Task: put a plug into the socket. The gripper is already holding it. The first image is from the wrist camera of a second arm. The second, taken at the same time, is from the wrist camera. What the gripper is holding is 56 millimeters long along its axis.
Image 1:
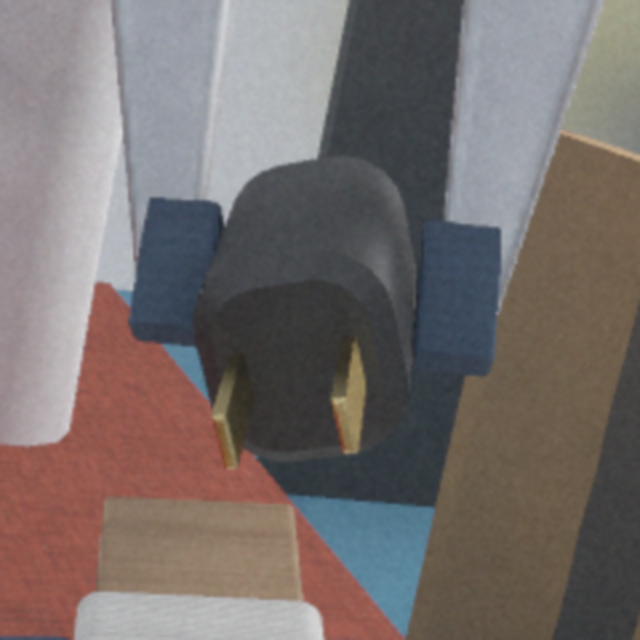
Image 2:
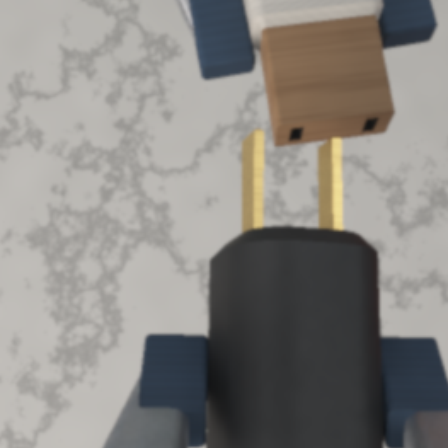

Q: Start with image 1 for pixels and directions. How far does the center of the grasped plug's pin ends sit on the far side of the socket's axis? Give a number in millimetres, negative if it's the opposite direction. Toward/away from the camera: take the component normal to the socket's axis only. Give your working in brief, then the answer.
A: Image 1: tip at (283, 435), socket at (196, 548)
Image 2: tip at (291, 137), socket at (333, 129)
Let g be the gap along the axis, d the offset away from image 1's camera, and s the offset to the right in image 1
s ≈ 9.6 mm
In image 1 it looks 11.7 mm out along the axis: 0.55 g - 0.84 d + 0.04 s = 11.7
In image 2 it looks 0.1 mm out along the axis: 0.95 g + 0.29 d - 0.07 s = 0.1
Solving: g = 4.1 mm, d = -10.8 mm
=> -10.8
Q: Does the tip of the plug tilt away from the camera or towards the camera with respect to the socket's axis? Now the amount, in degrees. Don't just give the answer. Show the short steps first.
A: Tip at (283, 435)
50 mm back along its center line: (321, 260)
If it were straight, that would be at (265, 248)
The difference has a component of 12.6 px away from the camera
At about 7.03 px/mm, that's 12.6 / 7.03 = 1.8 mm
Its back end leans asin(1.8 / 50) = 2° that way, so its tip points towards the camera
=> 2° towards
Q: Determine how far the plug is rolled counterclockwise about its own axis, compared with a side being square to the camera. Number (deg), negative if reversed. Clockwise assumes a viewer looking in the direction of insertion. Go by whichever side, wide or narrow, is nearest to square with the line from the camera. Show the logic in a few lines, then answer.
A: Across its tip, its midline runs from (217, 444) to (351, 426)
Square to the camera, that would run from (216, 420) to (351, 450)
So it's rolled about 23° clockwise
=> -23
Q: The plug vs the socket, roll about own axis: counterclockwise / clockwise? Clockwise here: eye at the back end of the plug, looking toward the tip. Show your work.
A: Across its tip, its midline runs from (217, 444) to (351, 426)
Matched to the socket, that would run from (215, 427) to (352, 443)
So it's rolled about 16° clockwise
=> clockwise
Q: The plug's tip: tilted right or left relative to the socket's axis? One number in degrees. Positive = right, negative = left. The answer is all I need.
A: -8
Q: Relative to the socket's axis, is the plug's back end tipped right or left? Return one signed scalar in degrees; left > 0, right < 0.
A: -8
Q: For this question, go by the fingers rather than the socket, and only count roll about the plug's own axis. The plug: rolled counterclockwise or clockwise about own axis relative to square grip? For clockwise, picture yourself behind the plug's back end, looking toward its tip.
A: clockwise
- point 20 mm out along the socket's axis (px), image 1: (196, 453)
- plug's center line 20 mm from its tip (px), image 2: (292, 263)
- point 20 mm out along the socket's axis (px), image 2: (353, 244)
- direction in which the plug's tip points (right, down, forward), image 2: [0.01, -0.96, 0.28]
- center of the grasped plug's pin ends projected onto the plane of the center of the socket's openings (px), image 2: (287, 112)
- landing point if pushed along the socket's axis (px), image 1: (285, 455)
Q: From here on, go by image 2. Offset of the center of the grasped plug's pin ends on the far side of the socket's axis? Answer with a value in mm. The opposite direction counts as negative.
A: -12.7
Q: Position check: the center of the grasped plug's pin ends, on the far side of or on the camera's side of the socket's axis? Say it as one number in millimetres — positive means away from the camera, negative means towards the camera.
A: -12.7
